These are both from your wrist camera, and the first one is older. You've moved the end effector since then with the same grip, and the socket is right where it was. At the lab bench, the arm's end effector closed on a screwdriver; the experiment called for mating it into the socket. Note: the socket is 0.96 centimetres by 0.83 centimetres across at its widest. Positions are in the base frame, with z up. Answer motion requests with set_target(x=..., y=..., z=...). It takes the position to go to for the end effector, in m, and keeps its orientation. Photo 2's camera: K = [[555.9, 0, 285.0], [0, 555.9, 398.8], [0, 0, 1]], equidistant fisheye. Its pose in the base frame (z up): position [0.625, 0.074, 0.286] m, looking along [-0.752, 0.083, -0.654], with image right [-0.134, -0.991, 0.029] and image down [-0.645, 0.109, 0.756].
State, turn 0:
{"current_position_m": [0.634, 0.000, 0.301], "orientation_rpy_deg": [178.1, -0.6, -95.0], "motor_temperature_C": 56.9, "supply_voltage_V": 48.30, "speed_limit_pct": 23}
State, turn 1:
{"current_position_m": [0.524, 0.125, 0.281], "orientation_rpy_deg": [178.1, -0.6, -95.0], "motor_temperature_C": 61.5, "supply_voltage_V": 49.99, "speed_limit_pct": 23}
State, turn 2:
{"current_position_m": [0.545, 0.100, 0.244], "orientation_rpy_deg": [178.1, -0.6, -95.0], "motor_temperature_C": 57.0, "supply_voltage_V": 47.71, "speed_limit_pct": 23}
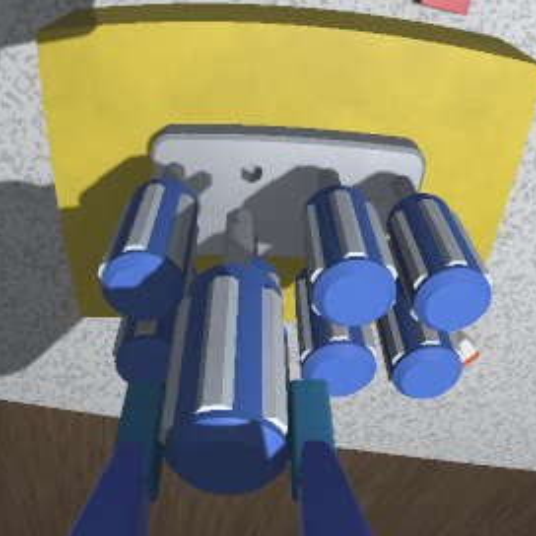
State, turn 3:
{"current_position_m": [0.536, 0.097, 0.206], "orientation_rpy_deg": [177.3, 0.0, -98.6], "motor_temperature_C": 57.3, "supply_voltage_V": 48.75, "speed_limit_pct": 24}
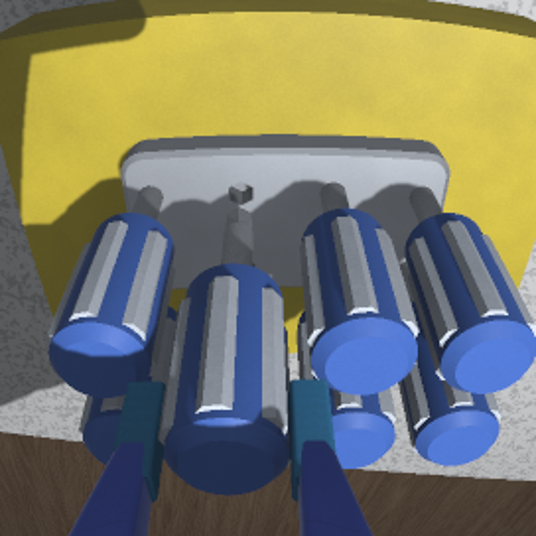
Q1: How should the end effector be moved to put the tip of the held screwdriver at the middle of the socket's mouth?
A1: set_target(x=0.536, y=0.097, z=0.189)

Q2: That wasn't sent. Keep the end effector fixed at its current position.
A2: set_target(x=0.536, y=0.097, z=0.206)

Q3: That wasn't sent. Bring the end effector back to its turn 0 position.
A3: set_target(x=0.634, y=0.000, z=0.301)

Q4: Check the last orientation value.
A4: [177.3, 0.0, -98.6]
